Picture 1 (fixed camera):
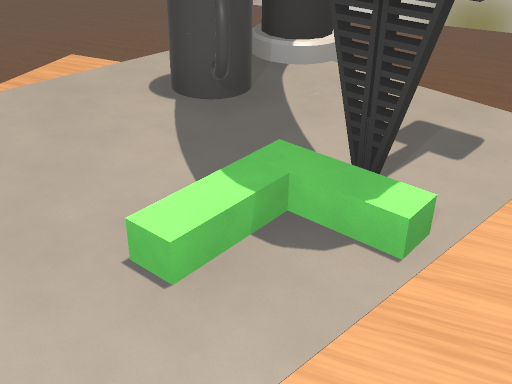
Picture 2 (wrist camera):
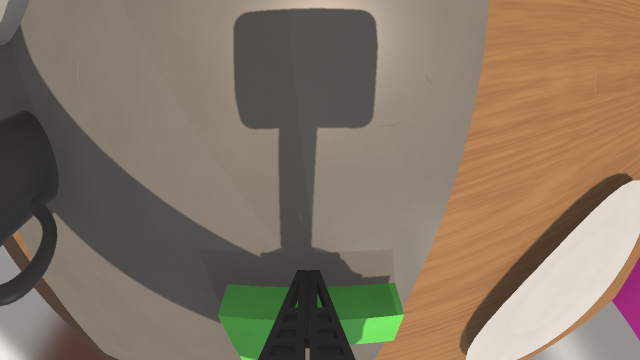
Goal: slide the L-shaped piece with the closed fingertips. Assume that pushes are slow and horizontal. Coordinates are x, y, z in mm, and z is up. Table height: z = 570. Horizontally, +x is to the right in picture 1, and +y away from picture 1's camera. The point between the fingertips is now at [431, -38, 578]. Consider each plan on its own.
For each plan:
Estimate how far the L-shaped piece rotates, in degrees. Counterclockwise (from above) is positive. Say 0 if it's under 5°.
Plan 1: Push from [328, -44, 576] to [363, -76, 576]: 10
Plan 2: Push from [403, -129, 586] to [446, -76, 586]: 22
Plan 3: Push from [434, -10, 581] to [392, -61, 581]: 0
